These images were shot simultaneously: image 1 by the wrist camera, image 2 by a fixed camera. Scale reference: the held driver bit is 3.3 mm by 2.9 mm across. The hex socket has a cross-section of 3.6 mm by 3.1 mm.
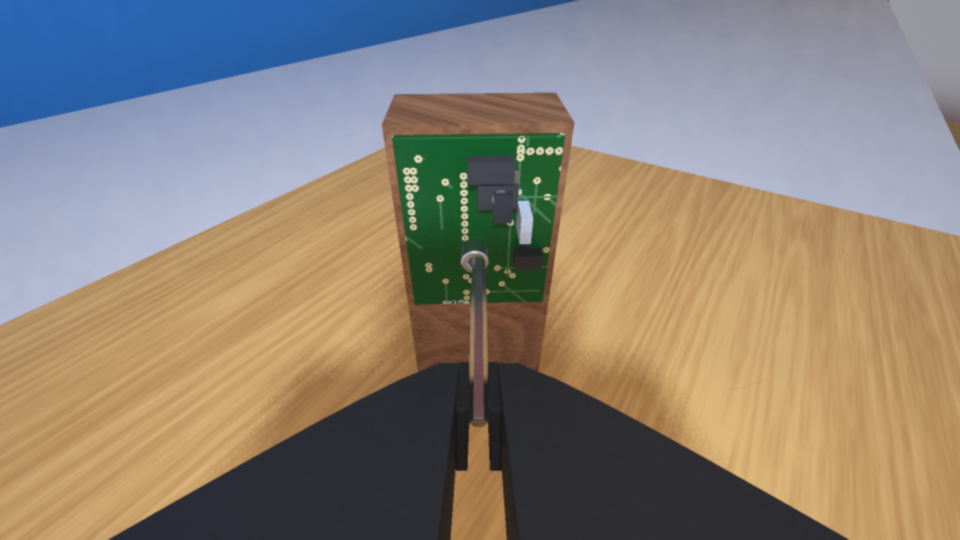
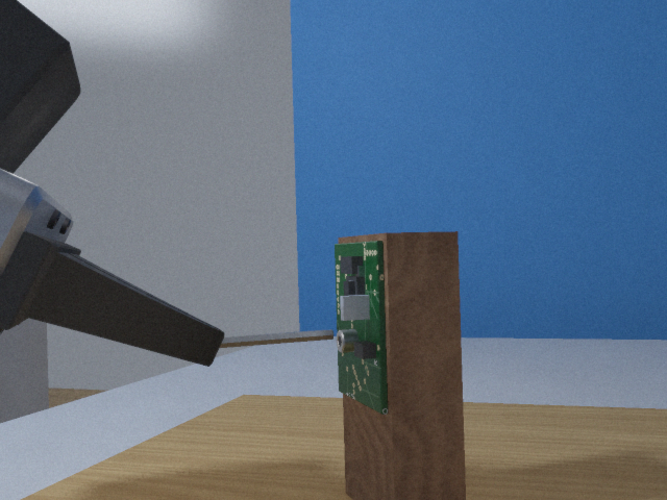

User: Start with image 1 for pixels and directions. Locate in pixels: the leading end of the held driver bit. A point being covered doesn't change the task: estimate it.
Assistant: (478, 261)

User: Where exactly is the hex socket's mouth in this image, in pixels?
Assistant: (474, 263)

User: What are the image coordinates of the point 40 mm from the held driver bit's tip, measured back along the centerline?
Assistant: (478, 411)

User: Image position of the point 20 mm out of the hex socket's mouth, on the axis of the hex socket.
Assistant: (477, 321)

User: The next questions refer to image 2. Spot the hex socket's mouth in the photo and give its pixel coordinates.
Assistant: (339, 341)

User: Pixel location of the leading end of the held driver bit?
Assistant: (332, 334)

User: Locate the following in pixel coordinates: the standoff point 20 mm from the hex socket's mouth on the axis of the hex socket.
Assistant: (274, 346)

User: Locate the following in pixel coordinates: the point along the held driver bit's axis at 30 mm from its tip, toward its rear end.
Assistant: (232, 341)

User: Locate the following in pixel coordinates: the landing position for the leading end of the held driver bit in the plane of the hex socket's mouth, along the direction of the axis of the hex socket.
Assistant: (340, 333)

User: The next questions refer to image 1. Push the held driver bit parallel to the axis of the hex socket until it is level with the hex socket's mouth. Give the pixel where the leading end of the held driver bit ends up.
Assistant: (478, 255)

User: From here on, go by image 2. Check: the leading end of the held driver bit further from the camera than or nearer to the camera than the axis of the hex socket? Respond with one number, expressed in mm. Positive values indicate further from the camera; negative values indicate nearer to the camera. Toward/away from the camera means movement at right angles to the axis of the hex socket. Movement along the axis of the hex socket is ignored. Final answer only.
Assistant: -1.2

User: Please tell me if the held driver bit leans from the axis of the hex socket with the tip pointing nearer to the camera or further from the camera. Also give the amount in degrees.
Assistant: nearer, 2.1°

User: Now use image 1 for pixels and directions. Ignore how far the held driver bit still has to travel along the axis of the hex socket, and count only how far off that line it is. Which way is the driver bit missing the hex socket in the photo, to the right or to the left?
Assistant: It's missing it to the right.

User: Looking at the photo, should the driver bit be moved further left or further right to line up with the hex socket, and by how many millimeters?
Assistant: Further left, 1.0 mm
